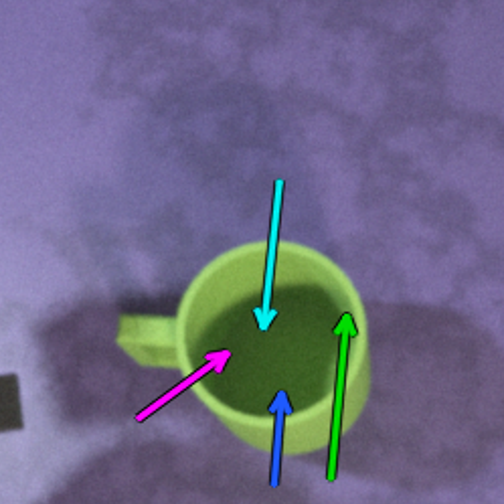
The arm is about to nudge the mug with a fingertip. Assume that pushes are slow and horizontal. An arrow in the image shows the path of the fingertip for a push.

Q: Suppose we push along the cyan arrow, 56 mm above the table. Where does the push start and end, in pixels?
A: From (279, 182) to (263, 327)

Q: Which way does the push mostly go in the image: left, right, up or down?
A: down

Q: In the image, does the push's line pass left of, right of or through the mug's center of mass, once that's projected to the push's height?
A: Through it

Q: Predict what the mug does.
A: It slides along with almost no turn.
